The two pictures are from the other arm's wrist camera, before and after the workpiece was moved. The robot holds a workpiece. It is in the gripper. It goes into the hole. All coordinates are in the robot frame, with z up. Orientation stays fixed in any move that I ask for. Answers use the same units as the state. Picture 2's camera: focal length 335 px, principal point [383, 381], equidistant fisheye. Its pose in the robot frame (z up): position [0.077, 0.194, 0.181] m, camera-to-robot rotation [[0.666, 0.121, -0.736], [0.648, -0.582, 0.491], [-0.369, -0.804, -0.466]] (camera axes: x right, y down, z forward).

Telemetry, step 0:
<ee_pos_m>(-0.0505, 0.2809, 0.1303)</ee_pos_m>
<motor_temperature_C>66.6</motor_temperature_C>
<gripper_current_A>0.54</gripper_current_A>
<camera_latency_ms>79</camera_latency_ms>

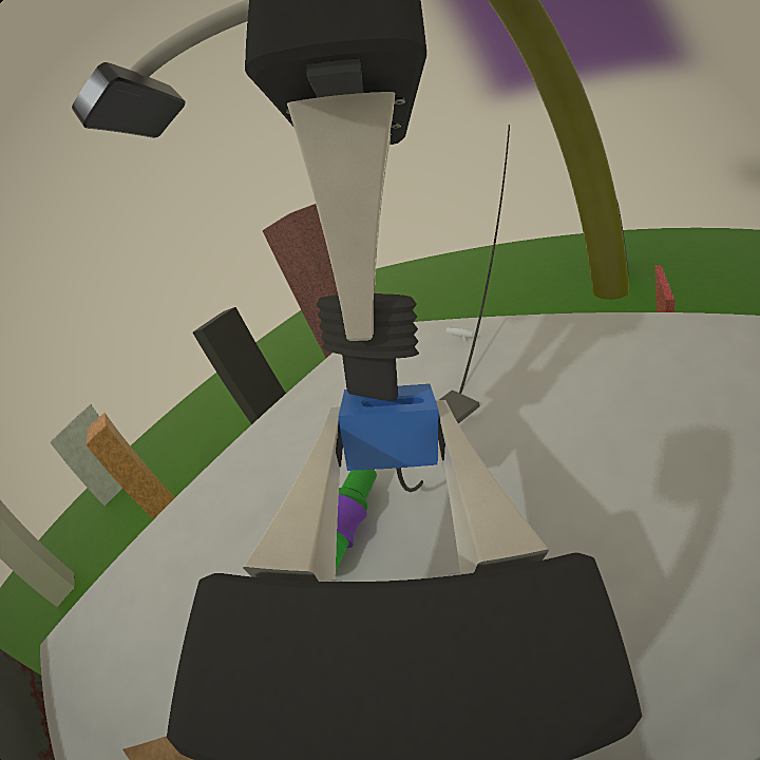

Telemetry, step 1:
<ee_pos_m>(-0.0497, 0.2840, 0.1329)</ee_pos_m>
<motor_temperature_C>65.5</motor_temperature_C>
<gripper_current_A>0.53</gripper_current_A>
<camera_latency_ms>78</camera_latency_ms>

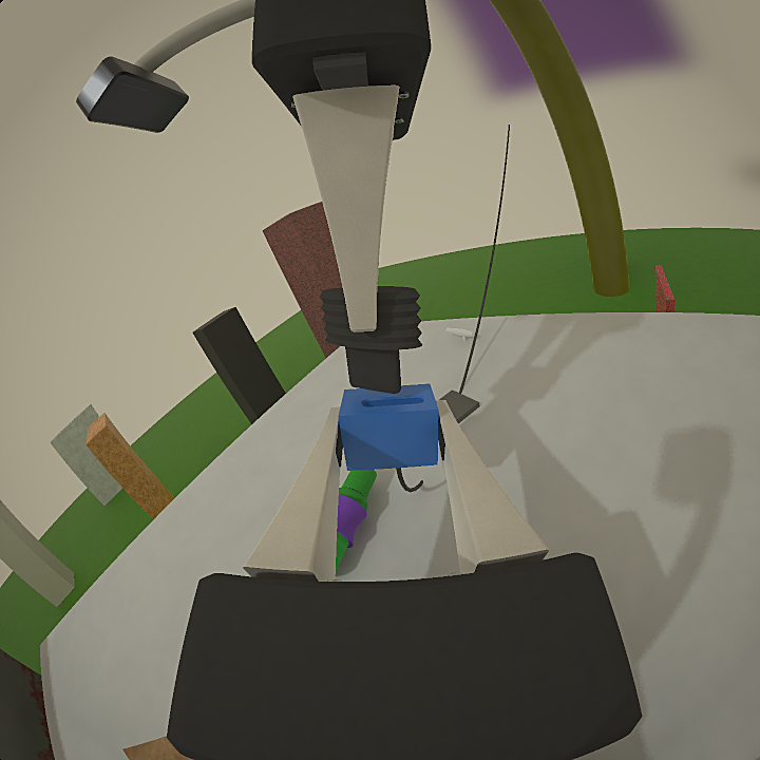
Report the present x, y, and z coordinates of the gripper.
(-0.0497, 0.2840, 0.1329)
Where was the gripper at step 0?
(-0.0505, 0.2809, 0.1303)
